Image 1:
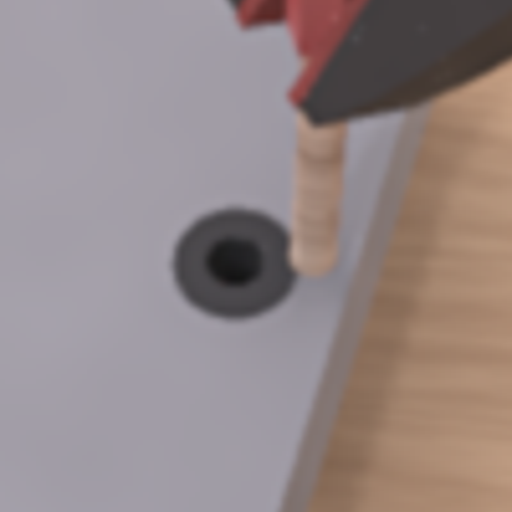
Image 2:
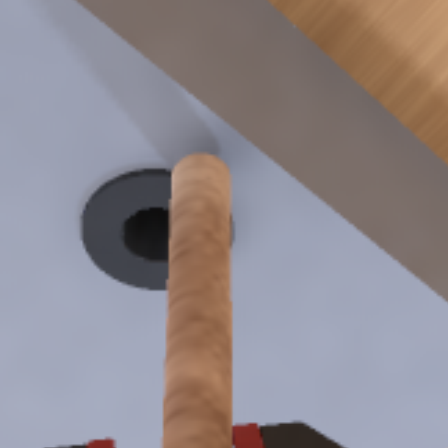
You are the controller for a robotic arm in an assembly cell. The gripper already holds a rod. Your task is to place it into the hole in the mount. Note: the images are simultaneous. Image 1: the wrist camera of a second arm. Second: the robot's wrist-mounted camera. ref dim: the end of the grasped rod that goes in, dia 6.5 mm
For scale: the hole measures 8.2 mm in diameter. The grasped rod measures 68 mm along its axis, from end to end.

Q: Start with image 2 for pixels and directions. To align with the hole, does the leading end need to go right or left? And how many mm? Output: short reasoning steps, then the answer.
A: Leading end at (201, 177), hole at (157, 235)
Gap along the axis ≈ 1.3 mm
Pushed straight in, it lands at (201, 170)
Its miss has a component of 41.8 px right
Scale that way ≈ 8.77 px/mm
Offset = 41.8 / 8.77 = 4.8 mm
Final answer: 4.8 mm left
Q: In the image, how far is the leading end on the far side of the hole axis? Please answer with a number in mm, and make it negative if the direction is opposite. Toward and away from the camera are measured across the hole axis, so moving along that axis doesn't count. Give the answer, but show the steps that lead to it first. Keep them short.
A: Image 2: leading end at (201, 177), hole at (157, 235)
Image 1: leading end at (313, 256), hole at (235, 260)
Let g be the gap along the axis, d the offset away from image 2's camera, and s the offset to the right in image 2
s ≈ 4.8 mm
In image 2 it looks -6.5 mm out along the axis: 0.68 g + 0.74 d - 0.02 s = -6.5
In image 1 it looks 10.9 mm across the axis (right is positive): -0.93 d + 0.38 s = 10.9
Solving: g = 1.2 mm, d = -9.8 mm
Final answer: -9.8
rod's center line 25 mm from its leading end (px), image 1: (320, 155)
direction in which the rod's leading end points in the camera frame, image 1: [-0.03, 0.55, 0.83]
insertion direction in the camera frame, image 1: [-0.01, 0.54, 0.84]
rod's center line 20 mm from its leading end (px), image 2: (199, 305)
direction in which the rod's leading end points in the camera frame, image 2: [0.00, -0.81, 0.59]
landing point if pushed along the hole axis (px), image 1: (313, 261)
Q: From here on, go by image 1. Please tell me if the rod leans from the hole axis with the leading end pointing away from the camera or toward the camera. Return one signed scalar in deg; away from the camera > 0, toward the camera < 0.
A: -1
